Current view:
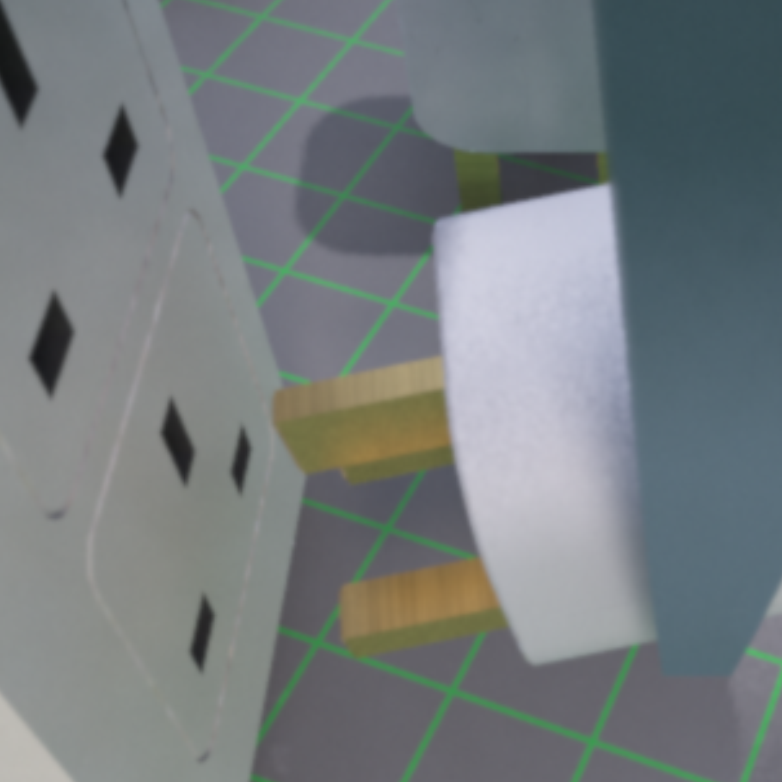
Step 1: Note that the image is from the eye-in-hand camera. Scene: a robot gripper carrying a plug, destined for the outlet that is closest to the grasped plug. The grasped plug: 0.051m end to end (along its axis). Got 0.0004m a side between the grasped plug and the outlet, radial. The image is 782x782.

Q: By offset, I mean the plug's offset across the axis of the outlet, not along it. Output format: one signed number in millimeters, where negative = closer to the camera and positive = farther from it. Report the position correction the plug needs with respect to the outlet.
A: 1.5
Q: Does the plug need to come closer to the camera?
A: No.
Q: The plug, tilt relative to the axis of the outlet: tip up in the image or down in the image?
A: down
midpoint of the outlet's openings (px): (199, 489)
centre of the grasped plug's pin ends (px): (312, 480)
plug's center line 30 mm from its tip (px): (609, 419)
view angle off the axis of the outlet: 72 degrees
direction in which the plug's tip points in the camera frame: [-0.98, 0.20, -0.01]
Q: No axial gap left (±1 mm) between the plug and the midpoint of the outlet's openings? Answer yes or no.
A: no
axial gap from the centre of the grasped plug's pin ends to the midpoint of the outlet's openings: 11.5 mm
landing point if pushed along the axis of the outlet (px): (194, 480)
